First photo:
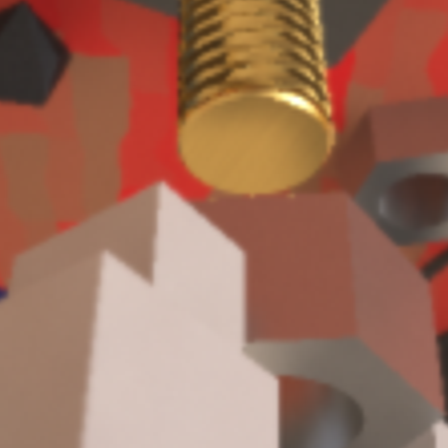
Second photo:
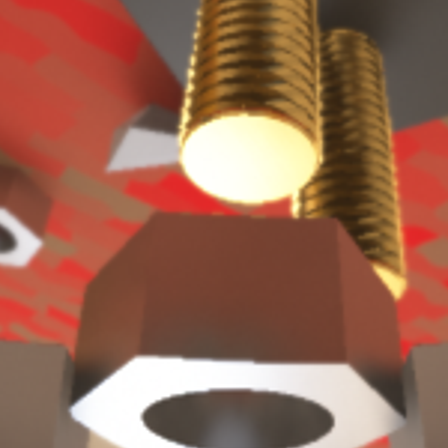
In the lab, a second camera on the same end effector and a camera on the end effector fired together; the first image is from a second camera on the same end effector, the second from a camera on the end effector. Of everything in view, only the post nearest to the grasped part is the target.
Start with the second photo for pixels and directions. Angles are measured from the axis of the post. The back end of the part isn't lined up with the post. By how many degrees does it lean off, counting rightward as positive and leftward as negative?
+2°
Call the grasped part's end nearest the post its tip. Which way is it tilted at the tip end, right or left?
left
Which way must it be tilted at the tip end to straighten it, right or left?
right
